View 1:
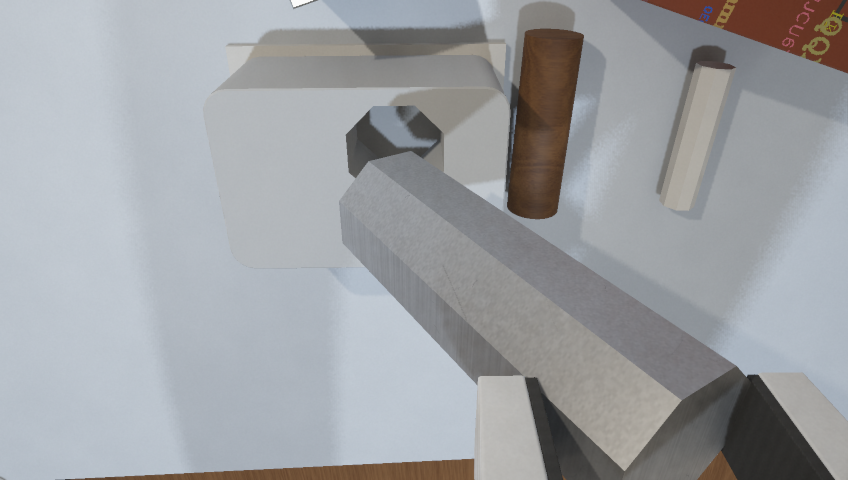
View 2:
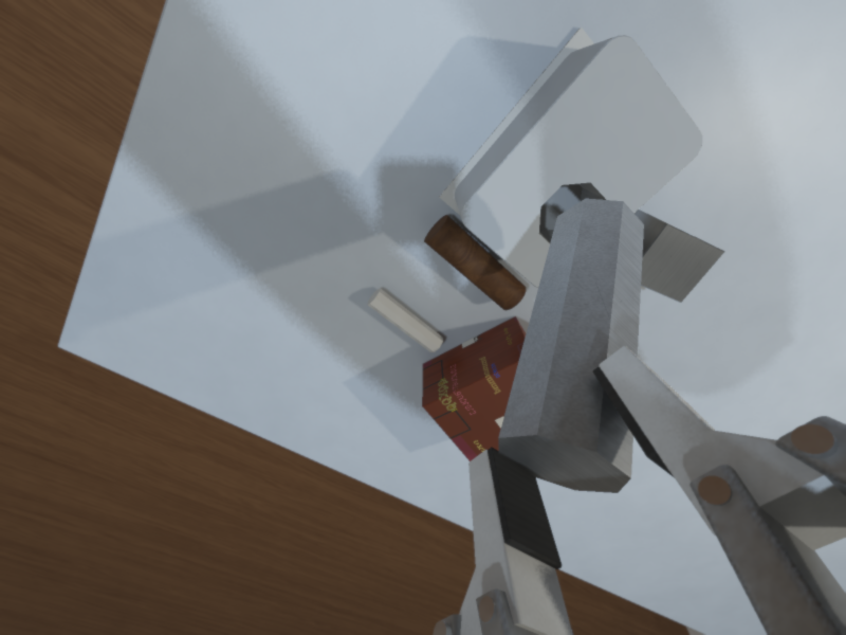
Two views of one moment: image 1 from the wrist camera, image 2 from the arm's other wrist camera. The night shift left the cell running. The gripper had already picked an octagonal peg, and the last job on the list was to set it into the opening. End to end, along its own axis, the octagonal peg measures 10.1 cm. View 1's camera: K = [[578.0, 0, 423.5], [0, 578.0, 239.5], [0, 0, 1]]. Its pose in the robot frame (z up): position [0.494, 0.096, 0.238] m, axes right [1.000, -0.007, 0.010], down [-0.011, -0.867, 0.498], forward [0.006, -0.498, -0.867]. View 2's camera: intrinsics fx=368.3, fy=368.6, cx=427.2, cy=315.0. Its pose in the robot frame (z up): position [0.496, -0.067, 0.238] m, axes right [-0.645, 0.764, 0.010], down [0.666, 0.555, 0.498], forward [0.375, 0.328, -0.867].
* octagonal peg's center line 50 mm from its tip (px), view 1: (496, 295)
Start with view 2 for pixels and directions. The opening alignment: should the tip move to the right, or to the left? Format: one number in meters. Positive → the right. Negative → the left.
0.003
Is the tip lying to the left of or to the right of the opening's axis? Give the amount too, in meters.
left, 0.003 m
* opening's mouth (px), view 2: (572, 217)
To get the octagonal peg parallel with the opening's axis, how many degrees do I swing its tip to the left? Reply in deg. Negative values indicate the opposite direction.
21
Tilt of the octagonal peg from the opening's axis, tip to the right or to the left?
right
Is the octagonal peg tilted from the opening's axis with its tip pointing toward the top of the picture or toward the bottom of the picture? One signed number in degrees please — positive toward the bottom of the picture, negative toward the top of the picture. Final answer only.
-22
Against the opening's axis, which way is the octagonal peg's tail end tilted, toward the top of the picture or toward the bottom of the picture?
down
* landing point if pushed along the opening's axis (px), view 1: (395, 163)
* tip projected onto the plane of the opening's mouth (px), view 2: (568, 212)
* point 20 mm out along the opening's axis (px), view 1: (393, 176)
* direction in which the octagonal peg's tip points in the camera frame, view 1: [-0.53, -0.45, 0.72]
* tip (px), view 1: (391, 207)
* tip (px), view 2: (595, 233)
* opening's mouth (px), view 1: (395, 153)
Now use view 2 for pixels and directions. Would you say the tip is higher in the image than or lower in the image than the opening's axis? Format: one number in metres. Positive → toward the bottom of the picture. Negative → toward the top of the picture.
-0.002
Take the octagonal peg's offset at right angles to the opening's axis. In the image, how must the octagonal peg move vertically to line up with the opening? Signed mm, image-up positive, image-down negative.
-2 mm
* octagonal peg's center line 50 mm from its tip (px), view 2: (581, 322)
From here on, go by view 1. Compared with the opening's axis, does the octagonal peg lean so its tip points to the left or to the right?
left
